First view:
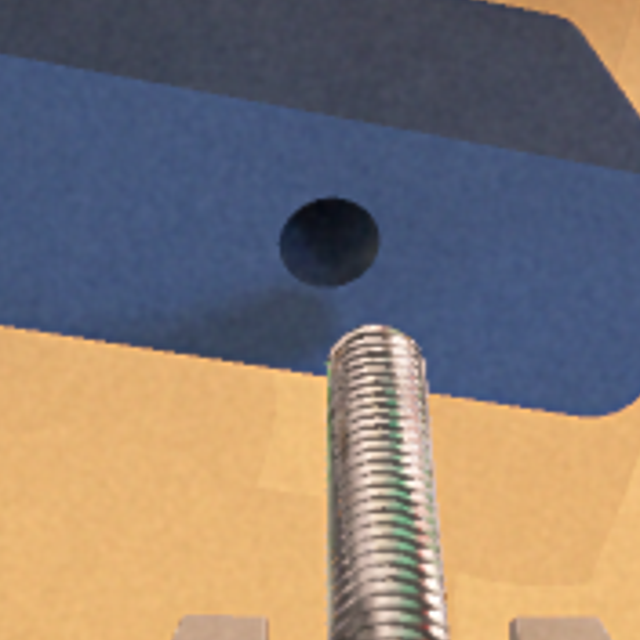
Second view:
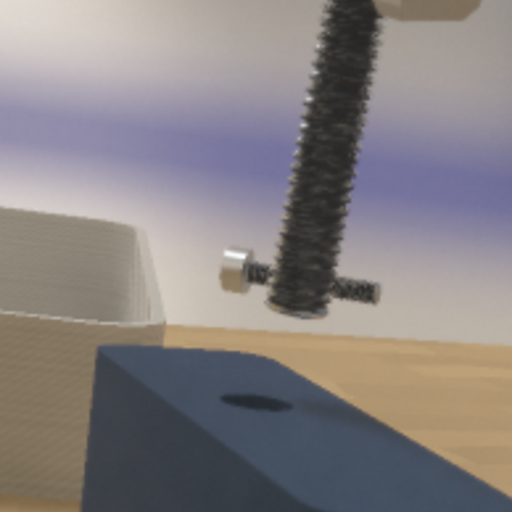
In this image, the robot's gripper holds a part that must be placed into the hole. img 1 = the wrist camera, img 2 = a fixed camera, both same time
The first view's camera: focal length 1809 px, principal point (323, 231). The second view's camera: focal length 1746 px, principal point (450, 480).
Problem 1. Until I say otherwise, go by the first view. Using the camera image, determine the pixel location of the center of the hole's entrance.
(329, 243)
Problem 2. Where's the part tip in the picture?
(375, 364)
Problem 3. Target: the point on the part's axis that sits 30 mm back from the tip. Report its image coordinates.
(386, 595)
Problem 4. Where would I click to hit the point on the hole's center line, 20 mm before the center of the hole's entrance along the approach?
(360, 363)
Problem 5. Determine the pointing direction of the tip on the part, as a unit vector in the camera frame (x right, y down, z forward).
[0.00, -0.44, 0.90]
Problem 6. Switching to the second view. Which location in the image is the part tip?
(295, 310)
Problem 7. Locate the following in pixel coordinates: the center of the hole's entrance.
(256, 402)
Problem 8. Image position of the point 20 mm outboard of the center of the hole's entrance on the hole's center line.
(277, 230)
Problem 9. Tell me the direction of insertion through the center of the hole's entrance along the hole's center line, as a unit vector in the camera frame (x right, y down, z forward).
[-0.15, 0.96, 0.23]
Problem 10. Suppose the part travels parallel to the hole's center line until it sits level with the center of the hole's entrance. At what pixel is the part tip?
(284, 396)
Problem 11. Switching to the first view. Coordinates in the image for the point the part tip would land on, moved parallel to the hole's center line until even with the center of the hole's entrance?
(358, 302)
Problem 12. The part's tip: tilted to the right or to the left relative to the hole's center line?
right
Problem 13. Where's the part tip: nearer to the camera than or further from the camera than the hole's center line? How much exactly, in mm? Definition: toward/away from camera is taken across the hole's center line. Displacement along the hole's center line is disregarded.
further, 6 mm
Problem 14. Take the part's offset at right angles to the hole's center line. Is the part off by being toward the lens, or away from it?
Away from the lens, 6 mm.
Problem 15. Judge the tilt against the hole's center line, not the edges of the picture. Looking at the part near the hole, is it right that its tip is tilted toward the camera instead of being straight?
No
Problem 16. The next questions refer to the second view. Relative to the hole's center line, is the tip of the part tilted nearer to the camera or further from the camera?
further
